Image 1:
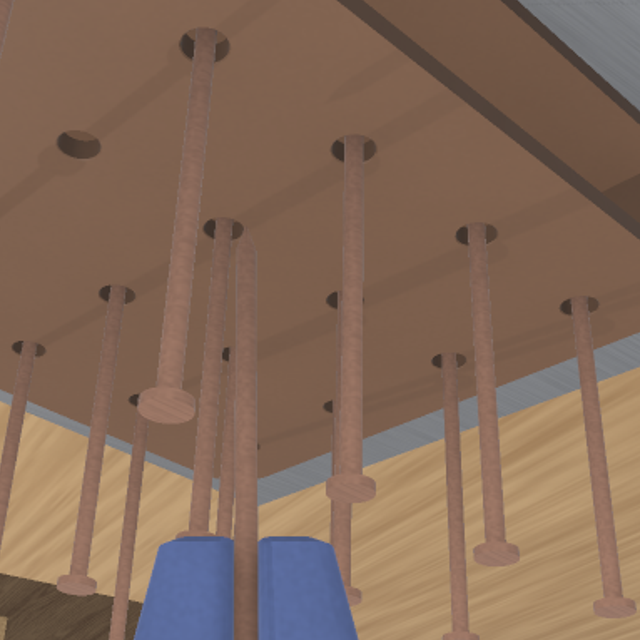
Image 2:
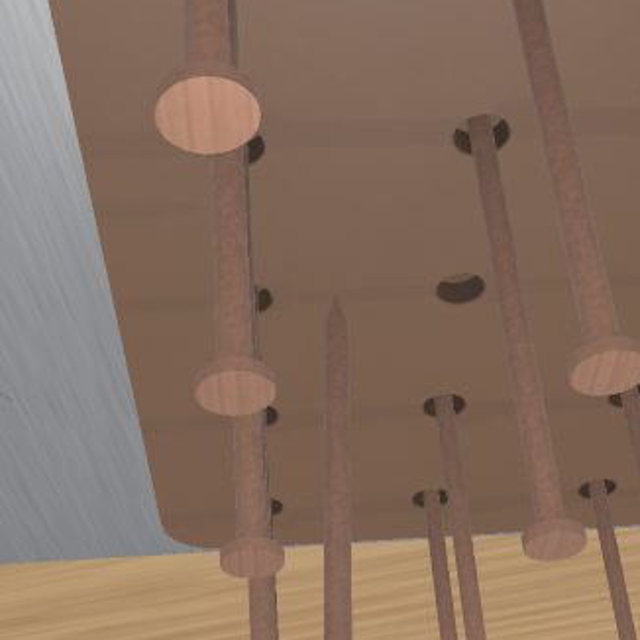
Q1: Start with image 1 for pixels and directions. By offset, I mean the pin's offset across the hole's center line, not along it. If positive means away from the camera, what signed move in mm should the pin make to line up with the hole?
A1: +4 mm

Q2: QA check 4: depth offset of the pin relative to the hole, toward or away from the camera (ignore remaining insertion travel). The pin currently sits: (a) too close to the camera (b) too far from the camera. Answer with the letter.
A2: a

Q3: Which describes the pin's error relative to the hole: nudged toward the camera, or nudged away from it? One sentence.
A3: It's nudged toward the camera.

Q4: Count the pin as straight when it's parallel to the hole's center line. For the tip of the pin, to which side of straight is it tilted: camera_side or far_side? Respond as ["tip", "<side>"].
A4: ["tip", "far_side"]

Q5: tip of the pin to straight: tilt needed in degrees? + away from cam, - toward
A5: -2.5°

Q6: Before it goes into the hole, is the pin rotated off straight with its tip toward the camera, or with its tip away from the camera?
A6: It's rotated with its tip away from the camera.

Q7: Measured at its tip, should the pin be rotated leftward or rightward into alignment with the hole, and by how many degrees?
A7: Rightward, 3.0°

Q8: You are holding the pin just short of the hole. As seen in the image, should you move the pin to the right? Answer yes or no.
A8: No
